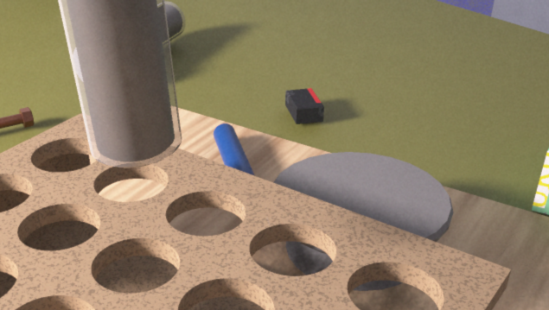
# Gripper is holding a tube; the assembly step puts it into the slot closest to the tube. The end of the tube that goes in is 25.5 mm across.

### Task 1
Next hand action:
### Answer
Tilt the tube's top 3° right, pivoting on its tip. Shift the tube 4 mm left and 7 mm toward the camera. Then push it straight in.

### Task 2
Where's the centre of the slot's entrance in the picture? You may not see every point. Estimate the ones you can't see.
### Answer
(135, 264)

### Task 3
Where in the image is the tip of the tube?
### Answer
(136, 146)

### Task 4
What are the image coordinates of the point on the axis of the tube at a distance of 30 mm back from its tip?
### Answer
(119, 43)

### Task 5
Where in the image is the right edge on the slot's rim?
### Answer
(179, 259)

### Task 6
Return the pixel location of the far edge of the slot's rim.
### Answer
(133, 238)

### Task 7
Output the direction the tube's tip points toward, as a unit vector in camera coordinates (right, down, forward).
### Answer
[0.08, 0.82, 0.56]

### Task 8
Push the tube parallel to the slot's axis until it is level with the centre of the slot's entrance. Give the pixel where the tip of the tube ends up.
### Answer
(147, 249)

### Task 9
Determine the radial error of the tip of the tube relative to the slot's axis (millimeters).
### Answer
8 mm
